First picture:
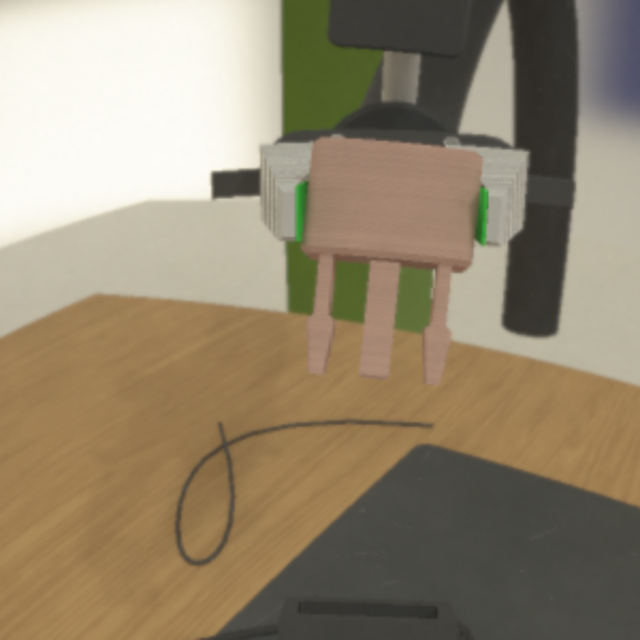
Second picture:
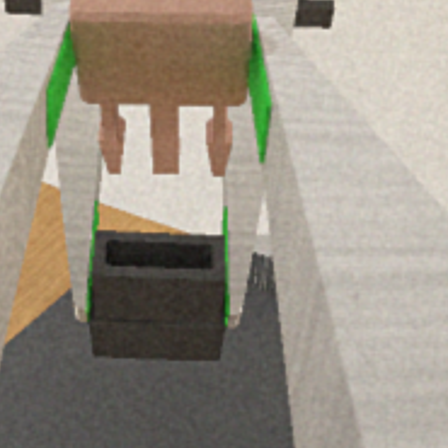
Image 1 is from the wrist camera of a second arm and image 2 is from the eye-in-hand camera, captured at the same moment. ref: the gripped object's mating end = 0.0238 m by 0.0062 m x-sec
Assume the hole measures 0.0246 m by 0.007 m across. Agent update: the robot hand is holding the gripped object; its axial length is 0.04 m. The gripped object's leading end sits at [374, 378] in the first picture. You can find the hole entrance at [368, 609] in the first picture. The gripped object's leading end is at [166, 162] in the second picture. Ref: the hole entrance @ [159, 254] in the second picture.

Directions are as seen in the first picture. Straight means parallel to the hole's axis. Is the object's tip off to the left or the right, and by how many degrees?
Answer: The left, 3°
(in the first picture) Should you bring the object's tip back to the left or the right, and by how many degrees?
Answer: The right, 3°
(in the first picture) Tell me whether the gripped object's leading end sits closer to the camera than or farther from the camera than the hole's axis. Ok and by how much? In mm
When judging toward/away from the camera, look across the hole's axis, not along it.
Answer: 3.9 mm farther
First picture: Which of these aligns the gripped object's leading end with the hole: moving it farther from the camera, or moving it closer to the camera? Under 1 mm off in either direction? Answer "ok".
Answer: closer
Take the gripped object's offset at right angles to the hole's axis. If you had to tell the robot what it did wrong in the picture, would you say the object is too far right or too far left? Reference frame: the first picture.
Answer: I'd say it's too far left.
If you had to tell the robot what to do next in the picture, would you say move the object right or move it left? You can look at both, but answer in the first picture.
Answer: I'd say move it right.
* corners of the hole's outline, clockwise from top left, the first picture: [299, 600], [437, 606], [441, 619], [295, 613]
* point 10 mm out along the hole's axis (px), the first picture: [370, 553]
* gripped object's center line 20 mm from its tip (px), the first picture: [385, 262]
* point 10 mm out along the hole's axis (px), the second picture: [160, 230]
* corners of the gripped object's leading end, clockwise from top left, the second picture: [110, 148], [224, 150], [224, 176], [107, 174]
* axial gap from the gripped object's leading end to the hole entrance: 39.1 mm
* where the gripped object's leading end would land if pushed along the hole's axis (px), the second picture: [162, 269]
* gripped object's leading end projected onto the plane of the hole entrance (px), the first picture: [364, 602]
